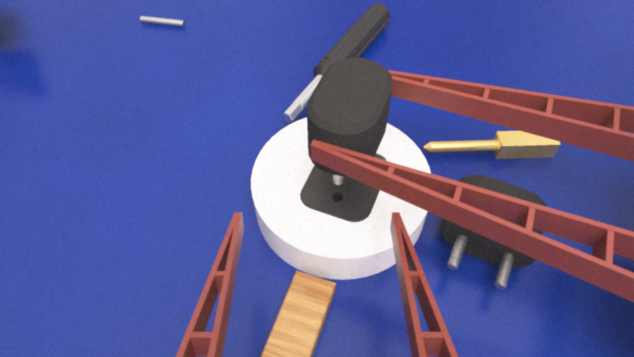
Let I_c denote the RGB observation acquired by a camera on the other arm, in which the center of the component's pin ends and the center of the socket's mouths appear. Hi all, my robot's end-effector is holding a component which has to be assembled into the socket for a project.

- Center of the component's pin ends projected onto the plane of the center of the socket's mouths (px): (345, 179)
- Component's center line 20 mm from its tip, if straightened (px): (348, 131)
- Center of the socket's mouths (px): (345, 179)
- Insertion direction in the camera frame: [0.01, 0.60, 0.80]
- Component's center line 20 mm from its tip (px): (348, 131)

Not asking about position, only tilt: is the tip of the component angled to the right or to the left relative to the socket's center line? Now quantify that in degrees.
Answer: 0.0 deg

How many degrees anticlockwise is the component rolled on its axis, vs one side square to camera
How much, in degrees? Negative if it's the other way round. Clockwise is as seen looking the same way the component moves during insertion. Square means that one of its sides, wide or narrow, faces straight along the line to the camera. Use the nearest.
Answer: -17.2
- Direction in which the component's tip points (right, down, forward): [0.01, 0.60, 0.80]
